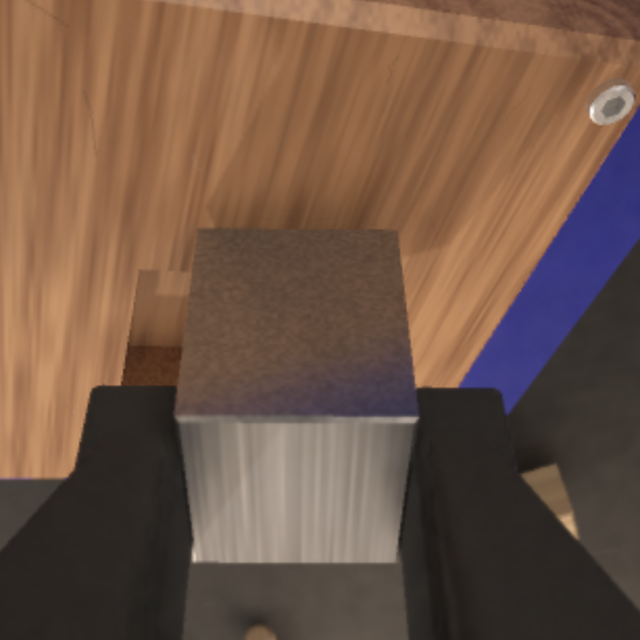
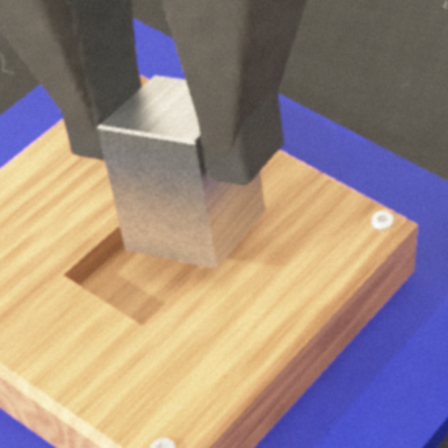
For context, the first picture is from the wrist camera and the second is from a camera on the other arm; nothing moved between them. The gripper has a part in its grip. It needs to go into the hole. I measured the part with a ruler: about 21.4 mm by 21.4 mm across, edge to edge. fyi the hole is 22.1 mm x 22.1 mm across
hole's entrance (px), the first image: (217, 334)
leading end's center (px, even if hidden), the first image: (297, 306)
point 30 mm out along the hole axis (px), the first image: (252, 547)
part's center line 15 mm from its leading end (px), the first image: (296, 396)
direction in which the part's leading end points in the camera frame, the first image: [0.00, -0.75, 0.66]
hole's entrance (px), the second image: (138, 266)
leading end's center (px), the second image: (196, 232)
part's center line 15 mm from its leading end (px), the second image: (185, 169)
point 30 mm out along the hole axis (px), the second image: (117, 164)
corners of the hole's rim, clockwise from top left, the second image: (62, 274), (135, 210), (214, 257), (142, 326)
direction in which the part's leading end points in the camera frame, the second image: [0.08, 0.78, 0.63]
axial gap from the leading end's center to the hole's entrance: 5 mm
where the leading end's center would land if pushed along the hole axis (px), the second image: (199, 247)
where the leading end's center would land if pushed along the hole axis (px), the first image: (290, 274)
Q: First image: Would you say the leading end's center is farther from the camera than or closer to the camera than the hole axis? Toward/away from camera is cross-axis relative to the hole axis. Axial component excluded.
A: closer
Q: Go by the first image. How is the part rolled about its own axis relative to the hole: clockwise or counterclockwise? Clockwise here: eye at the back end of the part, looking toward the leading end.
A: counterclockwise
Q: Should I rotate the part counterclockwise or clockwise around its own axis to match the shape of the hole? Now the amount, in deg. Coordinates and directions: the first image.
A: 13.2° clockwise
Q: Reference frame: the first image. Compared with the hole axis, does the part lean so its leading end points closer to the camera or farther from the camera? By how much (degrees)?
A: 12.5° farther
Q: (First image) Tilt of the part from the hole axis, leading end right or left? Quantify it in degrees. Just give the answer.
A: 8.6° right
